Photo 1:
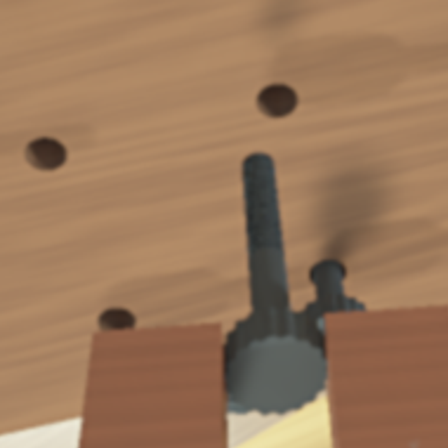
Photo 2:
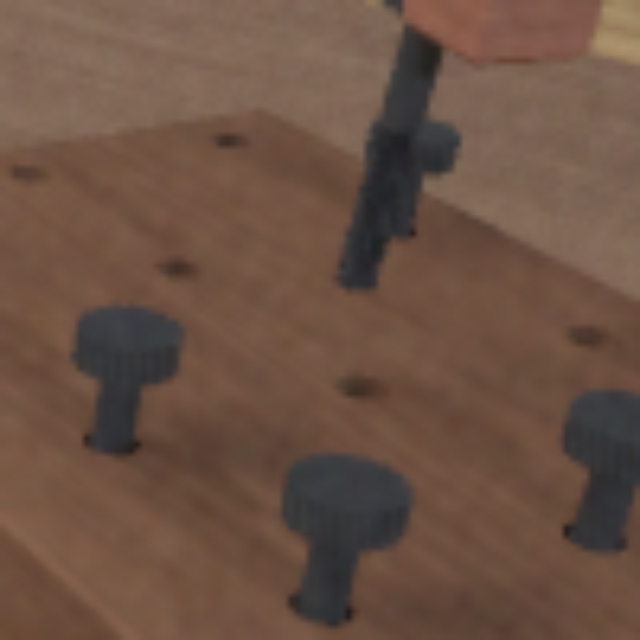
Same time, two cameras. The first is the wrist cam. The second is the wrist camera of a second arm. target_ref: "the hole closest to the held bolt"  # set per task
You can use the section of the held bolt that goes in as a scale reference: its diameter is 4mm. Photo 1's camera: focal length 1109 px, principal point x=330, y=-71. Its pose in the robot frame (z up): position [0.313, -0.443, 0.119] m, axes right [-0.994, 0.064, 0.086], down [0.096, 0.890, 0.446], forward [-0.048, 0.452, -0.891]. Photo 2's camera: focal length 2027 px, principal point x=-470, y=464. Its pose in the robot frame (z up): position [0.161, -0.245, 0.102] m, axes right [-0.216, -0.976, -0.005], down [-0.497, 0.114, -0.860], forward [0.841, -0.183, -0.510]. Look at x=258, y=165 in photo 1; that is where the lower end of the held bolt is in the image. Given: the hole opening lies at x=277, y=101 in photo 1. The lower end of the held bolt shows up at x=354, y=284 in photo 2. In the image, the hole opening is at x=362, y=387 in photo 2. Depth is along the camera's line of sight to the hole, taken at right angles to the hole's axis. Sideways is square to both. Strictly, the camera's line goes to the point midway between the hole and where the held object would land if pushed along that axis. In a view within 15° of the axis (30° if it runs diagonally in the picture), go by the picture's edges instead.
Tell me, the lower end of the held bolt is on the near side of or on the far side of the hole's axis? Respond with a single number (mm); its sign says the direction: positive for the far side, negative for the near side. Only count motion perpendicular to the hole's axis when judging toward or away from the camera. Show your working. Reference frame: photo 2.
Photo 2: tip at x=354, y=284, hole at x=362, y=387
Photo 1: tip at x=258, y=165, hole at x=277, y=101
Let g be the gap along the axis, d the offset away from photo 2's camera, and s the offset to the right in photo 2
s ≈ -2.8 mm
In photo 2 it looks 9.7 mm out along the axis: 0.9 g + 0.44 d = 9.7
In photo 1 it looks -2.7 mm across the axis (right is positive): -0.81 d + 0.58 s = -2.7
Solving: g = 10.1 mm, d = 1.3 mm
So: 1.3

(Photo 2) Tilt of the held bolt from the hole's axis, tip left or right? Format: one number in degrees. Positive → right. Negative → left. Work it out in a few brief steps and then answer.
Tip at x=354, y=284
20 mm back along its center line: x=410, y=89
If it were straight, that would be at x=399, y=87
The difference has a component of 11.2 px right
At about 11.67 px/mm, that's 11.2 / 11.67 = 1.0 mm
Its rear end leans asin(1.0 / 20) = 3° that way, so its tip points left
So: -3
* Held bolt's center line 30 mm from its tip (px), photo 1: x=275, y=363
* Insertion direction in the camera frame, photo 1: [-0.09, -0.45, 0.89]
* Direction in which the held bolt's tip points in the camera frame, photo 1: [-0.11, -0.41, 0.91]
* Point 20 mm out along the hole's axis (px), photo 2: x=406, y=199
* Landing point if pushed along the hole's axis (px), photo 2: x=334, y=376
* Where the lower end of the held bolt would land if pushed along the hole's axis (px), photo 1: x=255, y=112

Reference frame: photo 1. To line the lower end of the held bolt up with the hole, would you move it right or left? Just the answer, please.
Right

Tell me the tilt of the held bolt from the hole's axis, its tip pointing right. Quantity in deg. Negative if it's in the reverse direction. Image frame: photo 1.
-2

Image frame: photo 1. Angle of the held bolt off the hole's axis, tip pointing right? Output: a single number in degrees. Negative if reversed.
-2

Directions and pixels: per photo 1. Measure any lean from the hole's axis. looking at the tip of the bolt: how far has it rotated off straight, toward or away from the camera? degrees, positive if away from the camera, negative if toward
+2°

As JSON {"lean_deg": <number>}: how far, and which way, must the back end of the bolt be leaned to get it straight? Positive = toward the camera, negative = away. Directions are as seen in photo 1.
{"lean_deg": -2}
